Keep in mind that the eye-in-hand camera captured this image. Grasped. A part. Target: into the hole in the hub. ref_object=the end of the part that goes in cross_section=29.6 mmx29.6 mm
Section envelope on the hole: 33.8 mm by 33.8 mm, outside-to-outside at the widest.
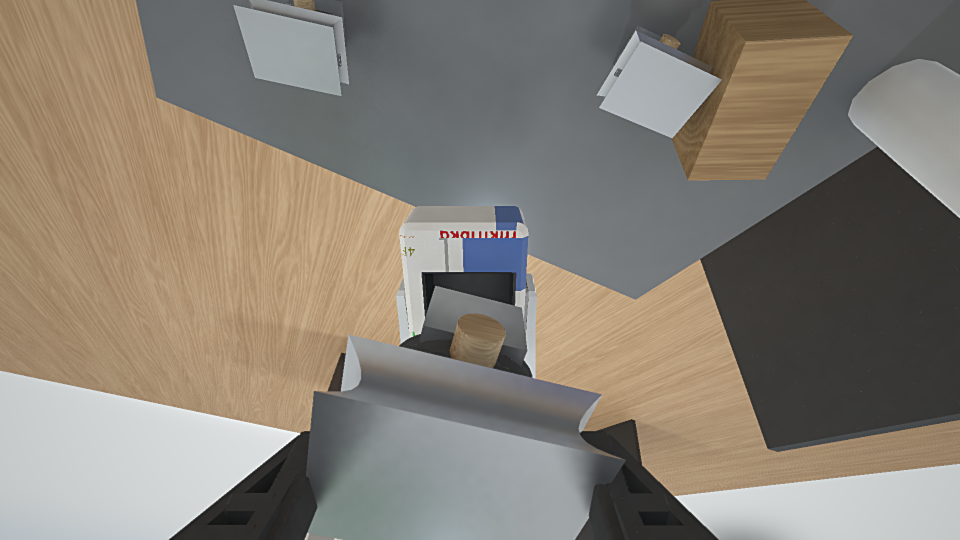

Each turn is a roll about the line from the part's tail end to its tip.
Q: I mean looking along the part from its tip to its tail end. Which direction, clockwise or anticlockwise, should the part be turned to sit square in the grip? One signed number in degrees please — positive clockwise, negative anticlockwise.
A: 15

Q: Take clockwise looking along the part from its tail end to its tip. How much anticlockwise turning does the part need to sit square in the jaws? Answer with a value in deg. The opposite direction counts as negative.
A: 15

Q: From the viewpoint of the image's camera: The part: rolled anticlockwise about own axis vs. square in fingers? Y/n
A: No

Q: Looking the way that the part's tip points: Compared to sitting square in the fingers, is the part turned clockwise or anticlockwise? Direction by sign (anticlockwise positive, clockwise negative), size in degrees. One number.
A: -15
